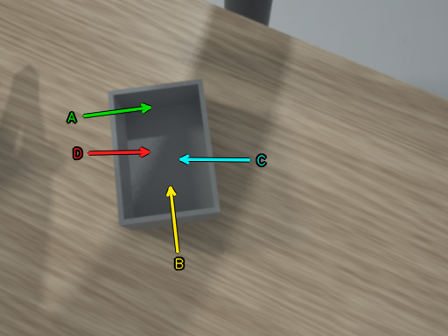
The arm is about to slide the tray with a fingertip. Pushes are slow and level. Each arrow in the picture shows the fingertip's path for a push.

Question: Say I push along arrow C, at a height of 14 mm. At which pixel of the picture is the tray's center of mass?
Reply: (167, 158)

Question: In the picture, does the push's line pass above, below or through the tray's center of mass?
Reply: Through it

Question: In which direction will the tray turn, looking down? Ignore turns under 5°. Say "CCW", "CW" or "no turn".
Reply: no turn
